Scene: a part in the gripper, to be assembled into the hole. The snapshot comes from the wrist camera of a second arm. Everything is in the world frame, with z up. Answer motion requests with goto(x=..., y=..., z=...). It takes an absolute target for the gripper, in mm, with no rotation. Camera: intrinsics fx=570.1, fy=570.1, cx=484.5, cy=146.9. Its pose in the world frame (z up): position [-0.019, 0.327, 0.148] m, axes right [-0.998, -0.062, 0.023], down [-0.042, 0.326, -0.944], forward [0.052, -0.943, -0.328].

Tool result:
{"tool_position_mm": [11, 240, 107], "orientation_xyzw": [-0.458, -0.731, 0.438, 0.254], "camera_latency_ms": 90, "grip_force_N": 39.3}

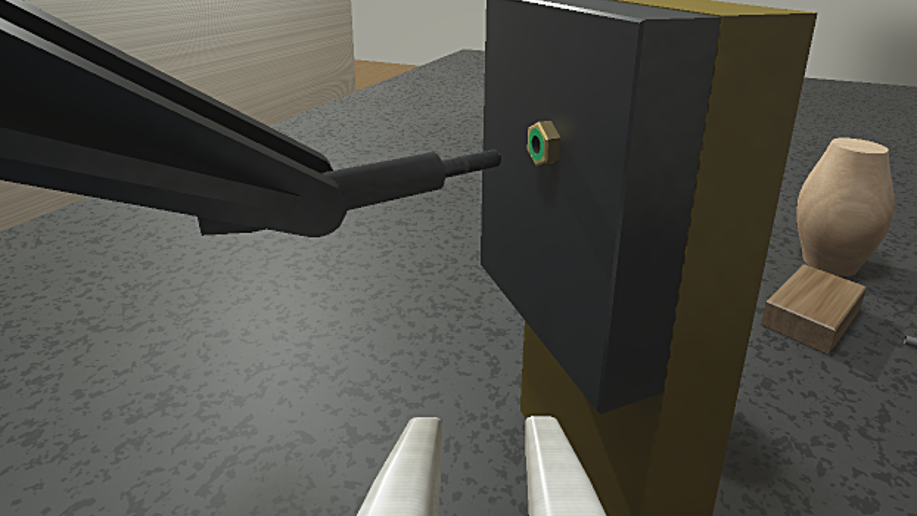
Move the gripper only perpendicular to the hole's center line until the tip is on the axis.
goto(x=12, y=238, z=108)
